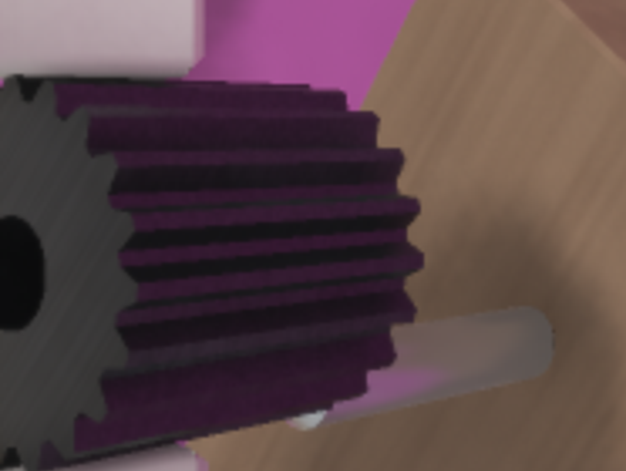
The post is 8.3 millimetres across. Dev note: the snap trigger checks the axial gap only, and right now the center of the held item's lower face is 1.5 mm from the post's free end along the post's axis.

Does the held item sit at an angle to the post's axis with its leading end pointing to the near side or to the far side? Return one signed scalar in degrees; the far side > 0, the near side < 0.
2

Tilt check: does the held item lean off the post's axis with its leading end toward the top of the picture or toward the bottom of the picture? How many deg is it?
0 degrees

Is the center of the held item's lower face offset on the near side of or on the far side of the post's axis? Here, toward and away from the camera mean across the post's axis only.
near side
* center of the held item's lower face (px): (307, 247)
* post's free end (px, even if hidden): (287, 388)
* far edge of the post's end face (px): (268, 390)
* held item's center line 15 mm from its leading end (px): (127, 263)
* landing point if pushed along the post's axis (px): (323, 245)
